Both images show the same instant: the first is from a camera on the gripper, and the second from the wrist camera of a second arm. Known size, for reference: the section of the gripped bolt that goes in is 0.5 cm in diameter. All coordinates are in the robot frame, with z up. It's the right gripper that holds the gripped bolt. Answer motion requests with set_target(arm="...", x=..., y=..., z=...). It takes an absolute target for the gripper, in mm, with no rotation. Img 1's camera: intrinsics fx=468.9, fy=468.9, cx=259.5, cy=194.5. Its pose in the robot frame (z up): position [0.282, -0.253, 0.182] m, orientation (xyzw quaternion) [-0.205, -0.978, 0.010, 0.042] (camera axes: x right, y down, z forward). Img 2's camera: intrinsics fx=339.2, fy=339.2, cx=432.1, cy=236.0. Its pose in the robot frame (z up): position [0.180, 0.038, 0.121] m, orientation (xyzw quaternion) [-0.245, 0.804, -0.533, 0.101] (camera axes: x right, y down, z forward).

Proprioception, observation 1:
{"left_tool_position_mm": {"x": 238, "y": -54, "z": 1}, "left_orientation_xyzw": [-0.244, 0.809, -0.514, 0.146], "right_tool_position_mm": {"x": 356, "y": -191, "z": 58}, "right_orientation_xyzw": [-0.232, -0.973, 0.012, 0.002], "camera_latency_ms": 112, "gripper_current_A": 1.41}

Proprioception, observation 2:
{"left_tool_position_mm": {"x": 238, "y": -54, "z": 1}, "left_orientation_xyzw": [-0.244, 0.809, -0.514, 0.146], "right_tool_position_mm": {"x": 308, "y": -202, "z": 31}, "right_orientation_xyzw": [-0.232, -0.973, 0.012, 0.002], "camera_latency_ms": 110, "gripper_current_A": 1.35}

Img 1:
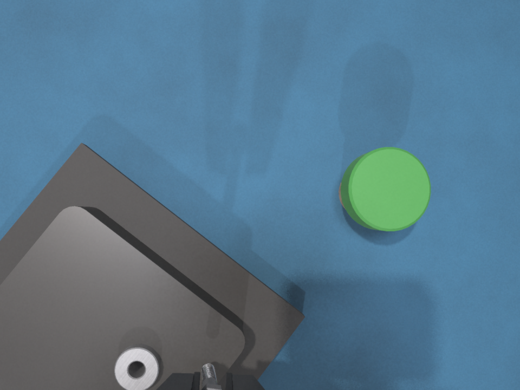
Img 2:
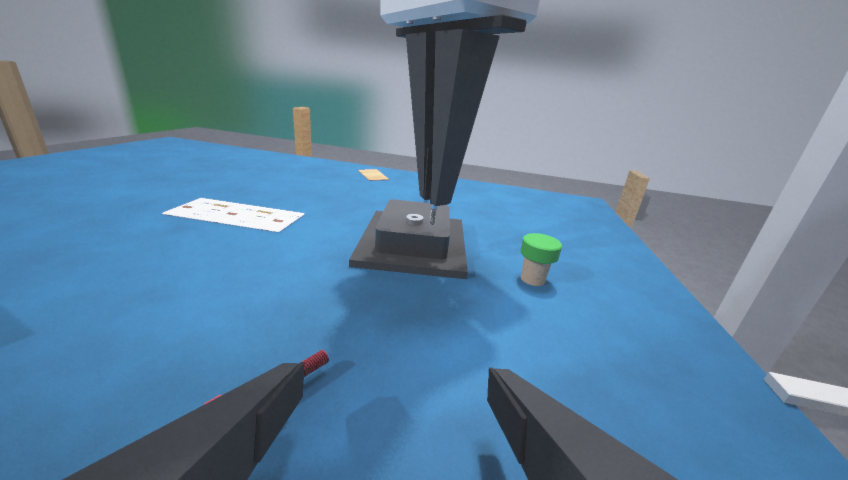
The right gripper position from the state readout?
{"x": 308, "y": -202, "z": 31}

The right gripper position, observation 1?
{"x": 356, "y": -191, "z": 58}
